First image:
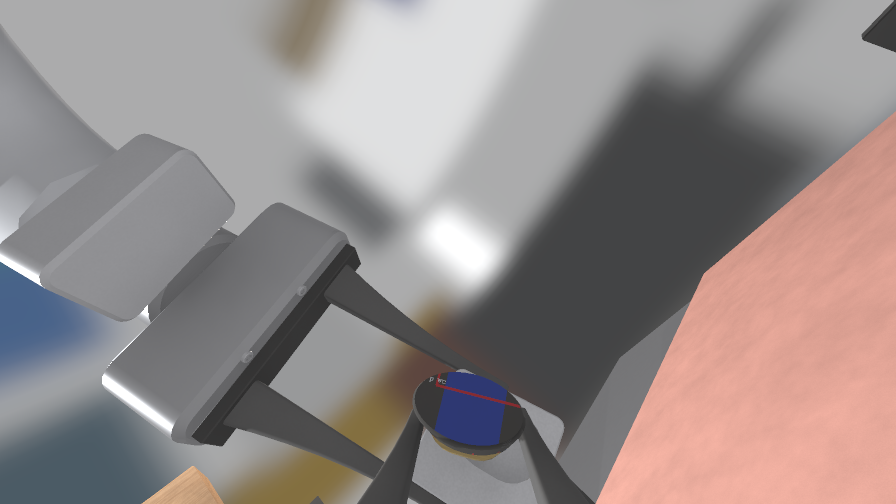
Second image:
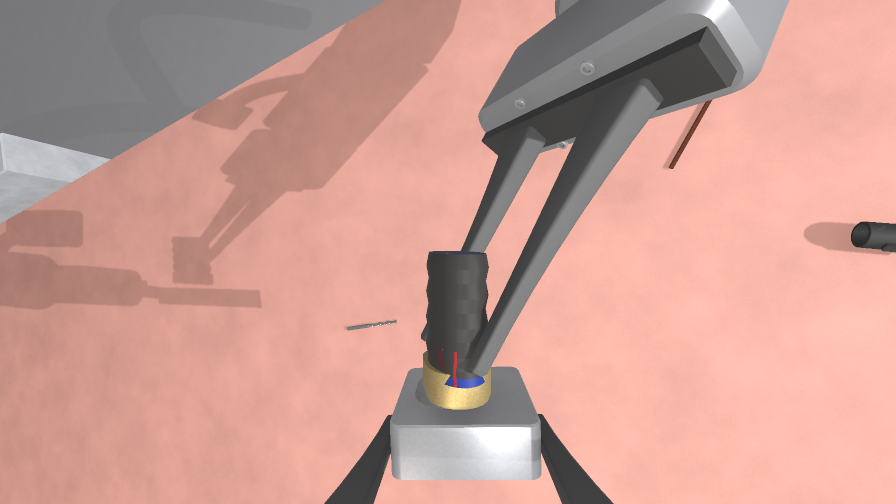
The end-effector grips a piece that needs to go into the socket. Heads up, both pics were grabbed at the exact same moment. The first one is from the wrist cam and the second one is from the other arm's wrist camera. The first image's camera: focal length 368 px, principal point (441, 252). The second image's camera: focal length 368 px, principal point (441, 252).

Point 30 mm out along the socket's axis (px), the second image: (447, 303)
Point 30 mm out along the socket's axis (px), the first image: (505, 425)
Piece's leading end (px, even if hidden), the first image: (469, 426)
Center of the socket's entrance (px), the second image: (450, 387)
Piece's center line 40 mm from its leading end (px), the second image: (456, 267)
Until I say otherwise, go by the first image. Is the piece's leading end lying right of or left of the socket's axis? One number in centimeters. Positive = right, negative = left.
-1.10
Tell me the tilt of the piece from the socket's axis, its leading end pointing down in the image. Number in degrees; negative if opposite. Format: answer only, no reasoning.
-2
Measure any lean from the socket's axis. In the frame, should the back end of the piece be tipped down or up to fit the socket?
up
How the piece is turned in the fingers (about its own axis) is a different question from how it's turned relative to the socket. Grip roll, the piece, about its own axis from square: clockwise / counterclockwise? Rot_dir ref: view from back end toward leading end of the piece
Clockwise
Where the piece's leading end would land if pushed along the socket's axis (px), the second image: (455, 402)
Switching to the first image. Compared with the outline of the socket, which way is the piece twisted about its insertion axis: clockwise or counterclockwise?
It's twisted counterclockwise.
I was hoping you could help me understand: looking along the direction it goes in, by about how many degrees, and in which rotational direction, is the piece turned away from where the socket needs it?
14° counterclockwise
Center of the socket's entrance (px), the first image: (499, 439)
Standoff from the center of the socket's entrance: 0.39 cm
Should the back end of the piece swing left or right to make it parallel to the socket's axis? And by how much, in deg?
0°
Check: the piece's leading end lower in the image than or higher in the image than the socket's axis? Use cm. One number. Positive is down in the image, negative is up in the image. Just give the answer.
-0.37
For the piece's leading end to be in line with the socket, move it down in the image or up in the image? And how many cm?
Down, 0.37 cm
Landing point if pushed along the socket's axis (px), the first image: (469, 428)
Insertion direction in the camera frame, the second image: [0.03, 1.00, 0.06]
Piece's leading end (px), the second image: (455, 390)
